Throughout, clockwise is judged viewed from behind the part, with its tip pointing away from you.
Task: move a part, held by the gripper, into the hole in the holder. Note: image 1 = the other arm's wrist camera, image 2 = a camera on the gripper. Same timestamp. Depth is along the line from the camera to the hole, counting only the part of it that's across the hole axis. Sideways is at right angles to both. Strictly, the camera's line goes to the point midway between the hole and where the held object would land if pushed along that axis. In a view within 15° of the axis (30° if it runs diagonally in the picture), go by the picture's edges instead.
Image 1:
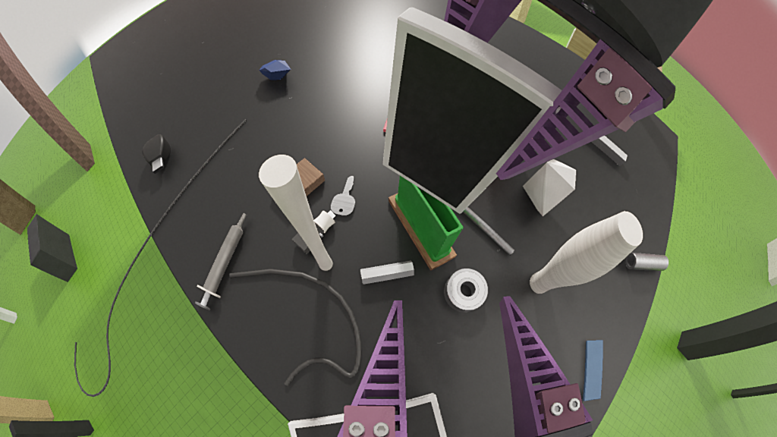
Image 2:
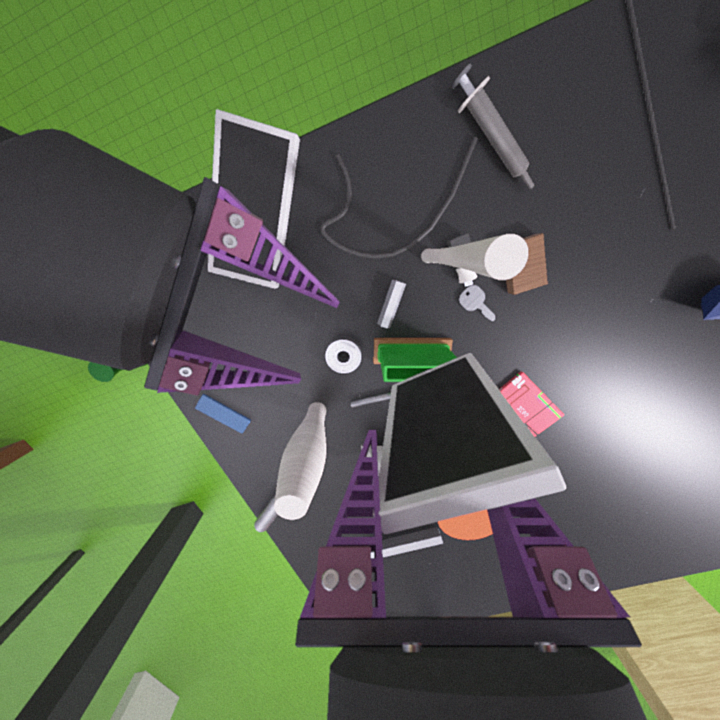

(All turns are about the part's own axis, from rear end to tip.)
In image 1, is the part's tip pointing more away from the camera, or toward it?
away
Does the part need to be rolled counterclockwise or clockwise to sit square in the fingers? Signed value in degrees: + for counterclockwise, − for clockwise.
-28
